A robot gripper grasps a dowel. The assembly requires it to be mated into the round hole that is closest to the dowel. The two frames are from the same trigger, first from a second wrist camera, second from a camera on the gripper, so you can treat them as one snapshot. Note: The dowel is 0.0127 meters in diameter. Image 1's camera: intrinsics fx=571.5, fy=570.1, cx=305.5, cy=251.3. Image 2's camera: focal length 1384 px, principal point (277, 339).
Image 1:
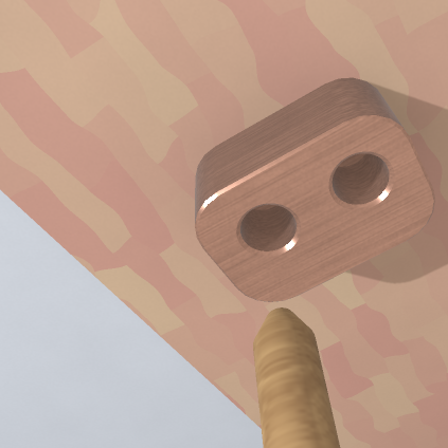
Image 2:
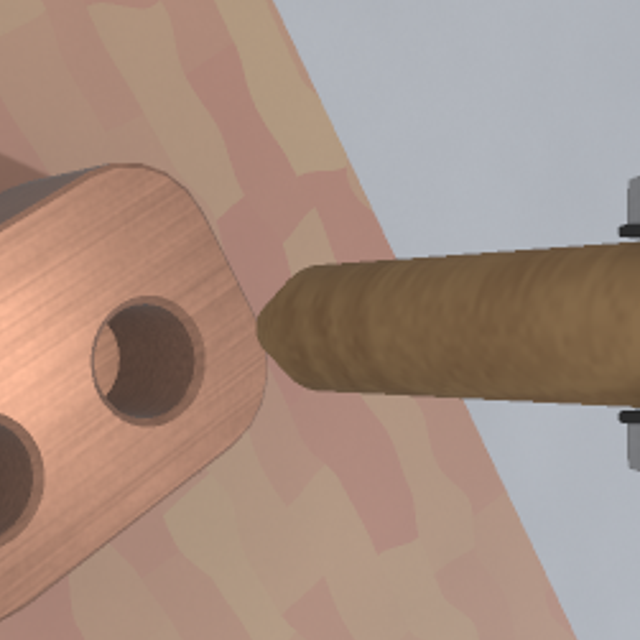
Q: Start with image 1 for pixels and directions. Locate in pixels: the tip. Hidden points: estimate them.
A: (280, 318)
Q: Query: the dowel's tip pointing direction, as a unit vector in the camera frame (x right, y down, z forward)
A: [-0.15, -0.59, 0.79]
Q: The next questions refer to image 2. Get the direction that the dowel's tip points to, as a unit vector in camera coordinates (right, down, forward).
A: [-0.57, 0.00, 0.82]
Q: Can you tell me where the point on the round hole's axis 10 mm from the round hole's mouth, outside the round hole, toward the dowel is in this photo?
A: (192, 362)
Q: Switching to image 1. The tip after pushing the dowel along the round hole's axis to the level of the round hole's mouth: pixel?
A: (268, 243)
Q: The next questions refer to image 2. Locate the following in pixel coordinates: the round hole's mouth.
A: (149, 361)
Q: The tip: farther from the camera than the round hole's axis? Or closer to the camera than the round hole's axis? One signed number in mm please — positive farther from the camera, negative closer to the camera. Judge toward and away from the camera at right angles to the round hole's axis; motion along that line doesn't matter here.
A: 0
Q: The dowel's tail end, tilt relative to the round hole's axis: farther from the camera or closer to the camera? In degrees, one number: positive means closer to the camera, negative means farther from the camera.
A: 0
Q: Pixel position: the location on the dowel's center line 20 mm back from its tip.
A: (402, 327)
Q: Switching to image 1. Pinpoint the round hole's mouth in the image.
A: (268, 230)
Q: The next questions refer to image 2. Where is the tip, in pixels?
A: (279, 328)
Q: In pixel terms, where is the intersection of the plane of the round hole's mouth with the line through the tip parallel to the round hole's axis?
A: (150, 330)
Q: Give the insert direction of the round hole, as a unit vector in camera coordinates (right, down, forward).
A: [-0.57, 0.00, 0.82]
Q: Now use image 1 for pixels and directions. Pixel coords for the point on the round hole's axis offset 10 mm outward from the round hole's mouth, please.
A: (273, 255)
